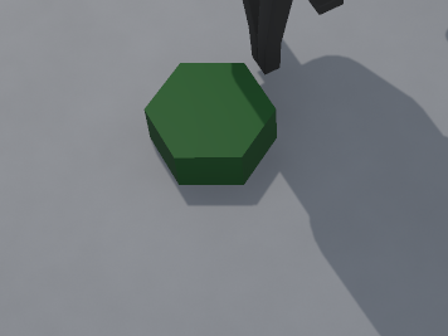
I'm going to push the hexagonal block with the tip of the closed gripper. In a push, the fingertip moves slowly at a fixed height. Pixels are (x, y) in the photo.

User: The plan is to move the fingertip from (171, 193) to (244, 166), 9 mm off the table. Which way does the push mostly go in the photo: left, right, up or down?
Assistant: right

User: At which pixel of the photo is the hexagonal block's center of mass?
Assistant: (211, 123)

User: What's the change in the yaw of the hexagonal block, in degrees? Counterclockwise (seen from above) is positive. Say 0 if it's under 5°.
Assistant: 39
